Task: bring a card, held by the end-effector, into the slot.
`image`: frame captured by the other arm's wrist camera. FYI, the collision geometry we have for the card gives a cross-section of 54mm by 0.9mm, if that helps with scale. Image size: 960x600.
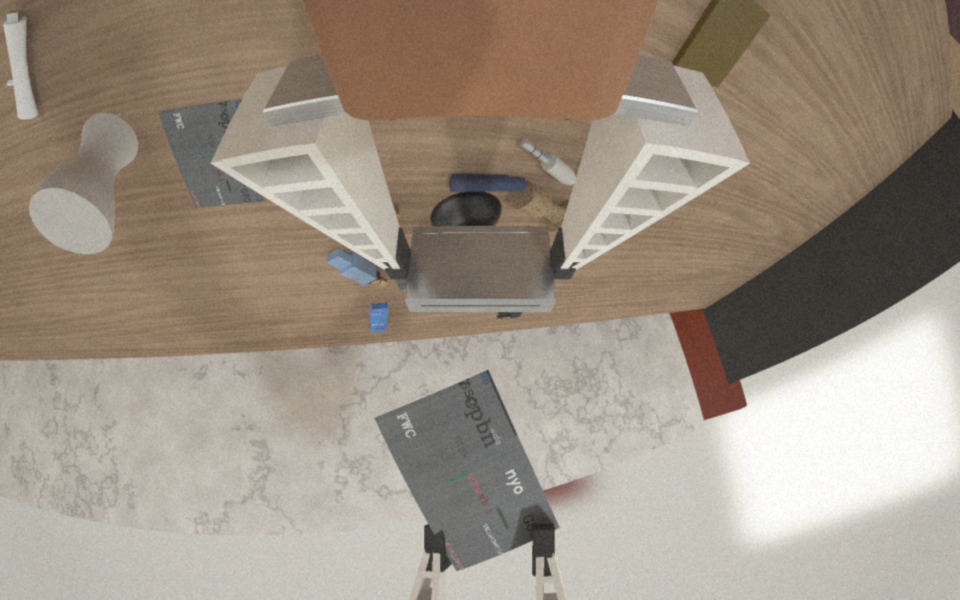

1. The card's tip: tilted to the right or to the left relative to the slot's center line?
left
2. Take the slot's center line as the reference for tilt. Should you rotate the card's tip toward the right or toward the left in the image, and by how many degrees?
Toward the right, 25°
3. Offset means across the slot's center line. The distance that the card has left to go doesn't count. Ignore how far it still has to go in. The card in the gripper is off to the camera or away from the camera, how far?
Away from the camera, 4.2 mm.
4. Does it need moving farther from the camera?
No.
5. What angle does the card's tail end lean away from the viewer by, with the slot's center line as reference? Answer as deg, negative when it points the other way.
18
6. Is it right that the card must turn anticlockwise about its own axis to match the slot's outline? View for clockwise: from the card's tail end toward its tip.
yes
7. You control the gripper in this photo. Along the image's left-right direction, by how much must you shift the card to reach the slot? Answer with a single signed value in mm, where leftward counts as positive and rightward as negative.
-20.9 mm
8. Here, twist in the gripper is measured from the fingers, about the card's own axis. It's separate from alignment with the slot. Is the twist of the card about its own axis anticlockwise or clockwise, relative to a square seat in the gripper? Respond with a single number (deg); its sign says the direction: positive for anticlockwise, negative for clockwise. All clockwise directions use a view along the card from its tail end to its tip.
-16
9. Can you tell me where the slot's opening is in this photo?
(480, 305)
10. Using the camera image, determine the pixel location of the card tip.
(430, 394)
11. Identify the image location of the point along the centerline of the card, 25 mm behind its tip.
(454, 445)
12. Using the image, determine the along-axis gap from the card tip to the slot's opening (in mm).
40.5
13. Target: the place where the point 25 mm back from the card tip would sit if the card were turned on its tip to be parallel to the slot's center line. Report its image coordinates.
(428, 452)
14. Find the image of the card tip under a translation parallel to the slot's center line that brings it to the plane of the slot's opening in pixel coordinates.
(434, 308)
